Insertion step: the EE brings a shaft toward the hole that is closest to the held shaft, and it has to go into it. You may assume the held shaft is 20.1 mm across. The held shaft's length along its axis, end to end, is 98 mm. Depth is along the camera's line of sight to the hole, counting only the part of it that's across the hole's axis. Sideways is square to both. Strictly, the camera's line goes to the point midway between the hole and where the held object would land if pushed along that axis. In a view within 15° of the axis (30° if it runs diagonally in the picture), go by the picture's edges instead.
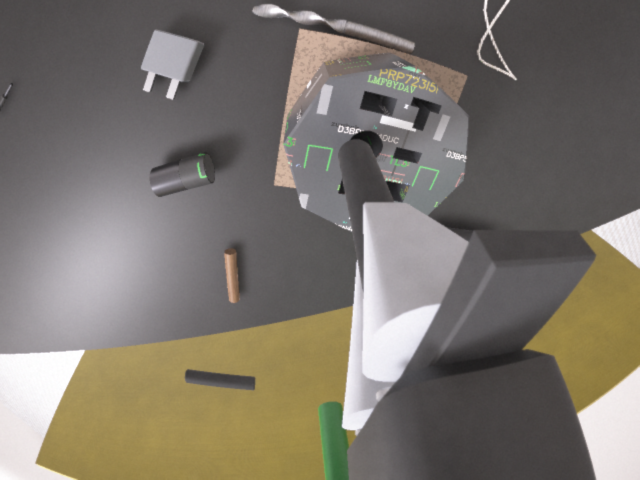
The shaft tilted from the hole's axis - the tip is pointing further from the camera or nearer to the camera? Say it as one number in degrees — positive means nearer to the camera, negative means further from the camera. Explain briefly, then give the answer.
Tip at [354, 154]
30 mm back along its center line: [362, 179]
If it were straight, that would be at [363, 181]
The difference has a component of 1.9 px nearer to the camera
At about 1.68 px/mm, that's 1.9 / 1.68 = 1.1 mm
Its back end leans asin(1.1 / 30) = 2° that way, so its tip points further from the camera
Answer: -2
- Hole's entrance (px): [365, 146]
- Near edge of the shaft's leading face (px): [350, 141]
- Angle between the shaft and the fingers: 0°
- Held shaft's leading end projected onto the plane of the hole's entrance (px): [353, 150]
